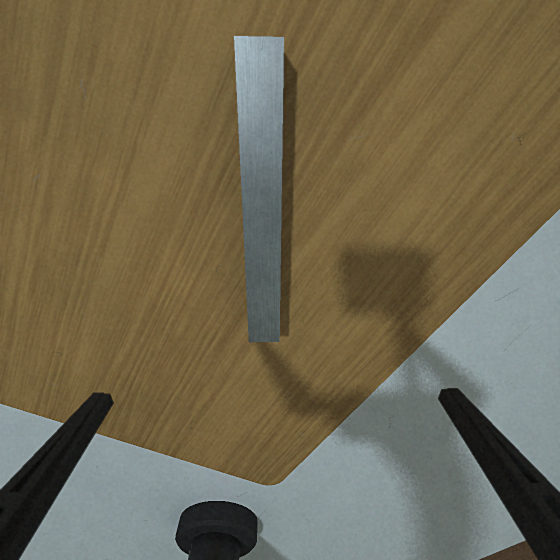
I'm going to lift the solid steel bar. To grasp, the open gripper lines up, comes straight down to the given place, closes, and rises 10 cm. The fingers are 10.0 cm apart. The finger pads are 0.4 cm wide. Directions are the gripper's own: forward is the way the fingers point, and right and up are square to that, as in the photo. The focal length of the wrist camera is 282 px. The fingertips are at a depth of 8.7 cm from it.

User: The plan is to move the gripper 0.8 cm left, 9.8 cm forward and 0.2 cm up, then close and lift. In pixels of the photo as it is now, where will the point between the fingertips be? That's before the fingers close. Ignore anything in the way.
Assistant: [263, 262]

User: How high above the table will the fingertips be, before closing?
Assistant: 0.8 cm

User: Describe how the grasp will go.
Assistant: It's held firmly, and lifts cleanly.

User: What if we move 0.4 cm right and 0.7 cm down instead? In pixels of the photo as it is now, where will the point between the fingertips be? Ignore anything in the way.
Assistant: [288, 411]

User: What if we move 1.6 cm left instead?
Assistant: [223, 395]
